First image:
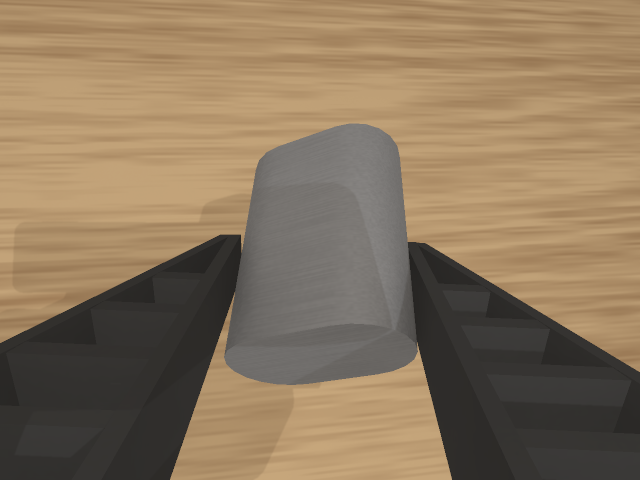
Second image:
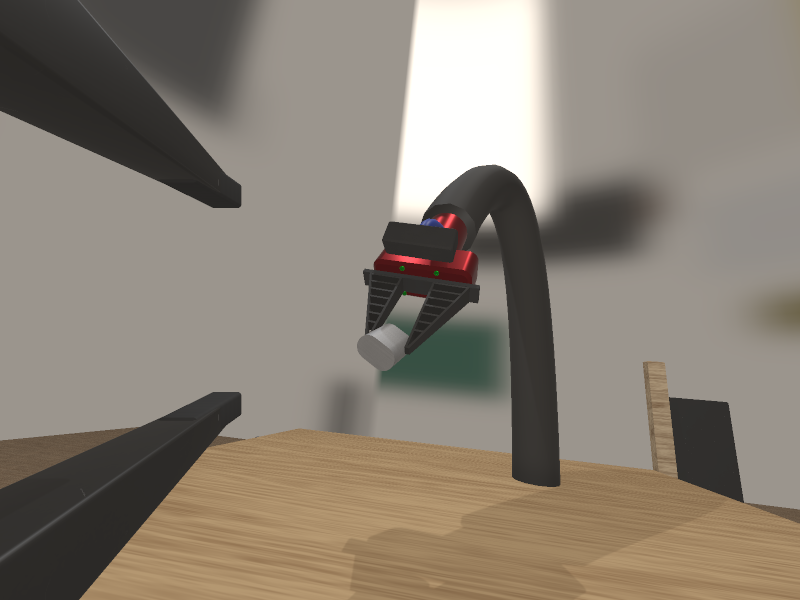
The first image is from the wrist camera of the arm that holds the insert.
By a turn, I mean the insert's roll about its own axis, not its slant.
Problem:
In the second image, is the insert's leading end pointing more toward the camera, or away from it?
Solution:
toward
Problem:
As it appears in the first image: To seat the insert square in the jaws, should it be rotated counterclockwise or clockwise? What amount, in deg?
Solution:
27 deg clockwise
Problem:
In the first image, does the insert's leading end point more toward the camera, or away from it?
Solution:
away
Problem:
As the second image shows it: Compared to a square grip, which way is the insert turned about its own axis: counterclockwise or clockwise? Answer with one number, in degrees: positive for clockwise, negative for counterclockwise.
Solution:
27
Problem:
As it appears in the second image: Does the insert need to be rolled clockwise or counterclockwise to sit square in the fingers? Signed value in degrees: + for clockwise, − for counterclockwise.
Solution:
-27
